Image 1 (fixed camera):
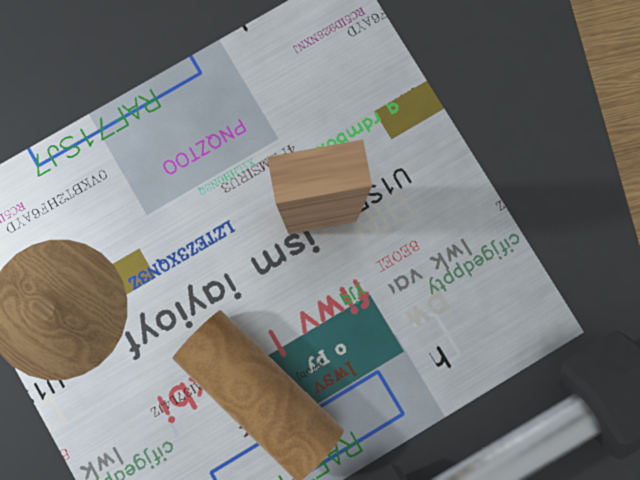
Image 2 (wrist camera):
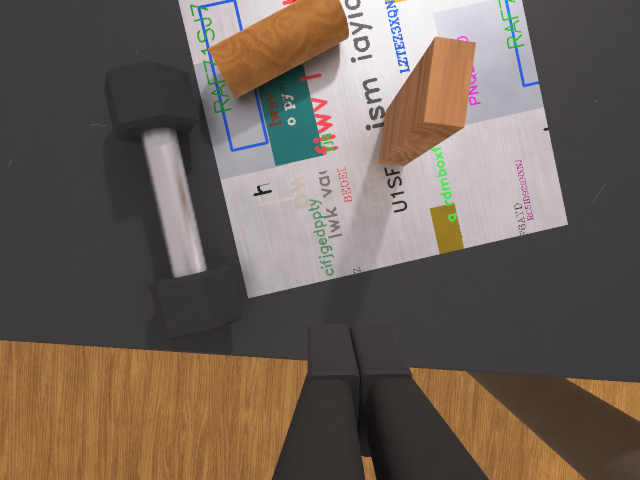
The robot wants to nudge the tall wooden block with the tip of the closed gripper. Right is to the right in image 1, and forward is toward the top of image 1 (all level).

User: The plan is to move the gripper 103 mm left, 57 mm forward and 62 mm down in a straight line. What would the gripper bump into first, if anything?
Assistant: Nothing
